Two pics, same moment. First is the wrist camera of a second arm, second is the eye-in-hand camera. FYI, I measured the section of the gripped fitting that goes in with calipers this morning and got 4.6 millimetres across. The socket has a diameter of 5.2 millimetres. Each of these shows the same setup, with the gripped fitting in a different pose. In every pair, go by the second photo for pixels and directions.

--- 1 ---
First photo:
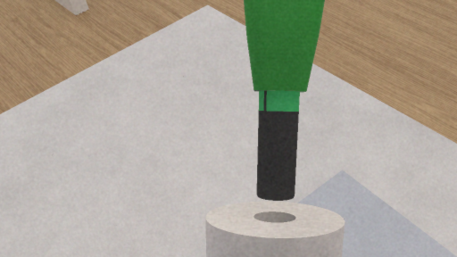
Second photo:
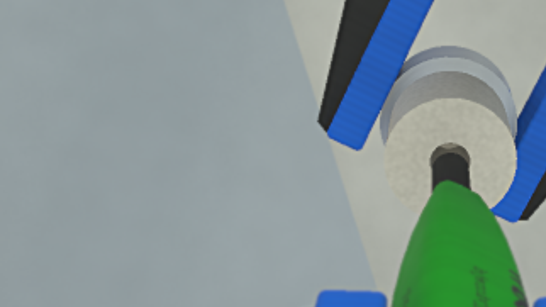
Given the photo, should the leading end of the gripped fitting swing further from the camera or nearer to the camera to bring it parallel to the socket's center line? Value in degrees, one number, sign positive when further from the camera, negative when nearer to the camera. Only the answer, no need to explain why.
0.0
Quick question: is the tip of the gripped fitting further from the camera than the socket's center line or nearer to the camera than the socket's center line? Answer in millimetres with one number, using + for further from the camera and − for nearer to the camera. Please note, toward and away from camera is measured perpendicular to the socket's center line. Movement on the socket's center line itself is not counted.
0
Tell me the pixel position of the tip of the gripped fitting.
x=450, y=169
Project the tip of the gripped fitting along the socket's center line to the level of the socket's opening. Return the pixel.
x=450, y=162

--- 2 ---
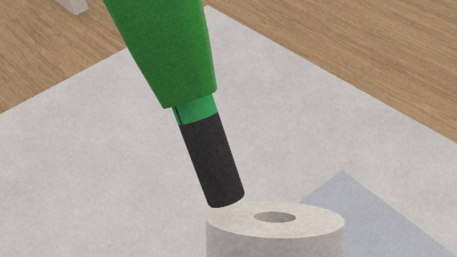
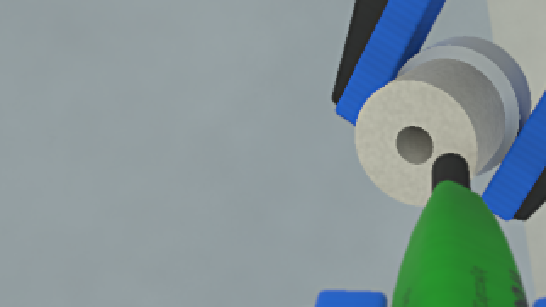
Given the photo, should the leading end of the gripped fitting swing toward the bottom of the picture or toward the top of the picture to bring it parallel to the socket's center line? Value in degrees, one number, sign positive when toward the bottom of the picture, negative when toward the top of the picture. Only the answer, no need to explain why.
1.0
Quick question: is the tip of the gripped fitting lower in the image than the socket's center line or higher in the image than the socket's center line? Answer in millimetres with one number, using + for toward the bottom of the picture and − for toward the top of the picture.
2
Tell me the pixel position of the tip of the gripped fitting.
x=450, y=169
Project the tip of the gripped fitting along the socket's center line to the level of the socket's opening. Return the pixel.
x=456, y=163

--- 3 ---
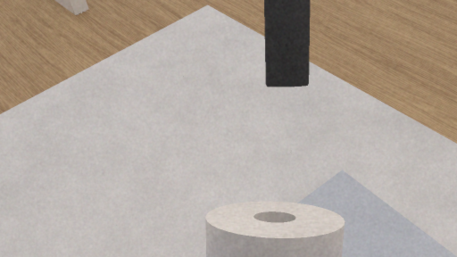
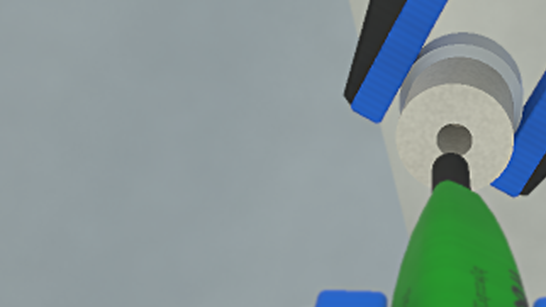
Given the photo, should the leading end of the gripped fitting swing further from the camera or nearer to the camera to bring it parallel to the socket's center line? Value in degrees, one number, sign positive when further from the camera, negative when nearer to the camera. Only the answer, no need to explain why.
-3.5
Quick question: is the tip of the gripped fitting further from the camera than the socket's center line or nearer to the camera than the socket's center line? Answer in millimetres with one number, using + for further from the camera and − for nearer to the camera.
-2
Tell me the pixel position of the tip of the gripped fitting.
x=450, y=169
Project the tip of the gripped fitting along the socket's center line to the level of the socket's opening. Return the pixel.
x=458, y=125

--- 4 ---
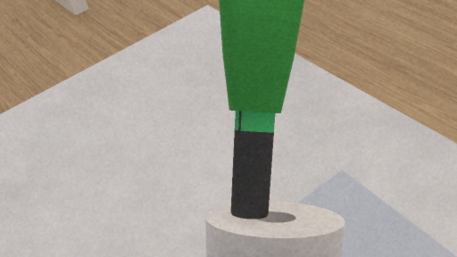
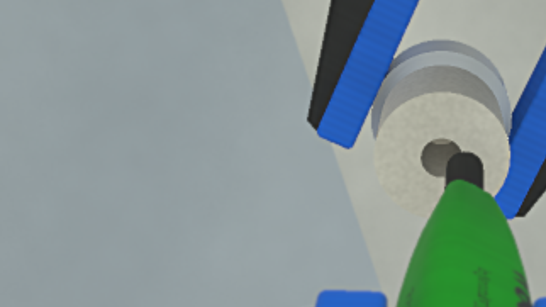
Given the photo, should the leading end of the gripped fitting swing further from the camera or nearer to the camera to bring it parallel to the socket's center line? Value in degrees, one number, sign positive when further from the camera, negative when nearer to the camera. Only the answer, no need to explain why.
0.1
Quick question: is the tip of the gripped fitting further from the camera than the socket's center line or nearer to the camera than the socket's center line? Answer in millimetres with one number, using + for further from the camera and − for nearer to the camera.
1
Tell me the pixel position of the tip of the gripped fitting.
x=464, y=168
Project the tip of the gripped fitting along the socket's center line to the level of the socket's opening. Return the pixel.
x=464, y=167

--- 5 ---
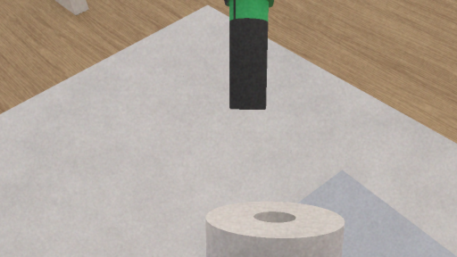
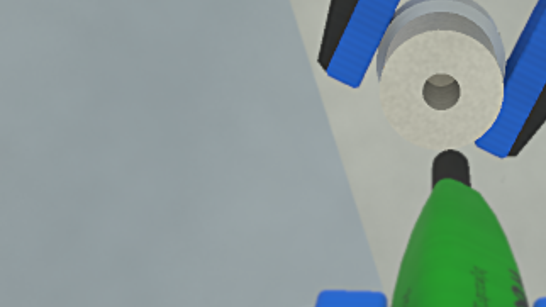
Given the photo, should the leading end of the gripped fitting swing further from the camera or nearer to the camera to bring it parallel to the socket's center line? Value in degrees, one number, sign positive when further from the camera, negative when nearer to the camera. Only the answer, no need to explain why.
0.7
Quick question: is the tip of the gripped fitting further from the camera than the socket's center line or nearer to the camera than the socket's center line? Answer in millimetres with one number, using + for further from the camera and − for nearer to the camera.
6
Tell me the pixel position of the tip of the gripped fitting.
x=450, y=166
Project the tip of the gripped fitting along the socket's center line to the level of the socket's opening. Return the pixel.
x=449, y=133
